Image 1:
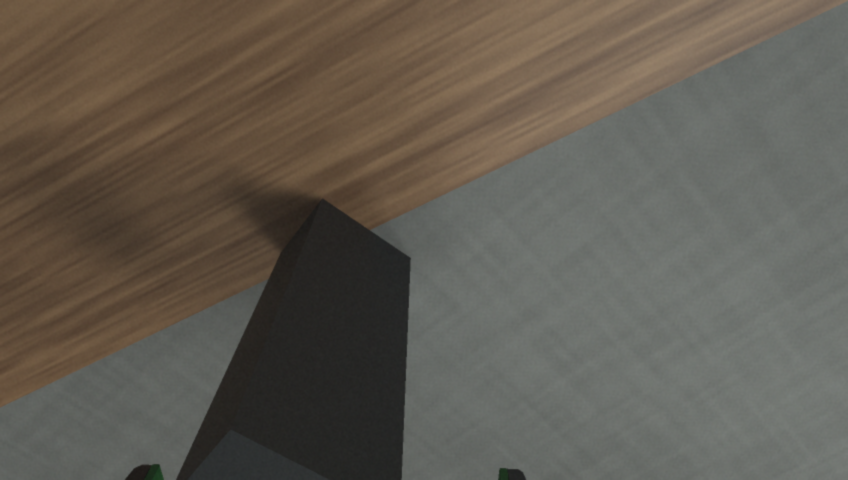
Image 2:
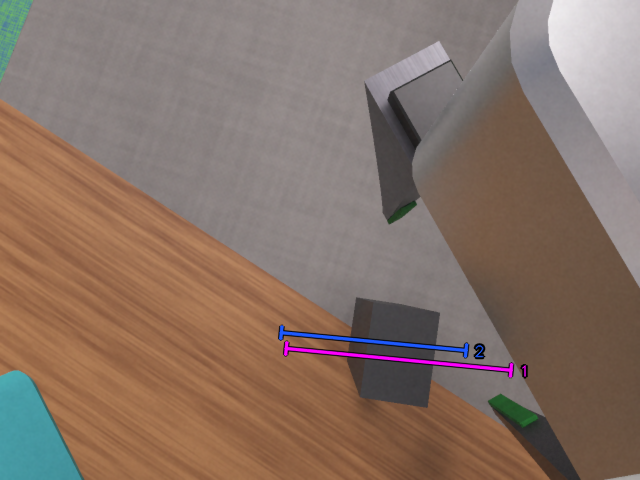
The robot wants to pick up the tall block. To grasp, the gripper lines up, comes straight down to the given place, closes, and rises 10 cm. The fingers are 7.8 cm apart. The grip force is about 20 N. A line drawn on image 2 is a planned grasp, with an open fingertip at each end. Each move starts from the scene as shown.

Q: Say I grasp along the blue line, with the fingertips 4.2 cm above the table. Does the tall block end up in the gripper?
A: Yes

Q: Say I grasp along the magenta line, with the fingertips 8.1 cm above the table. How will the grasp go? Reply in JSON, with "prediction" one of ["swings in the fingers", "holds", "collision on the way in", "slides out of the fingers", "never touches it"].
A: {"prediction": "holds"}
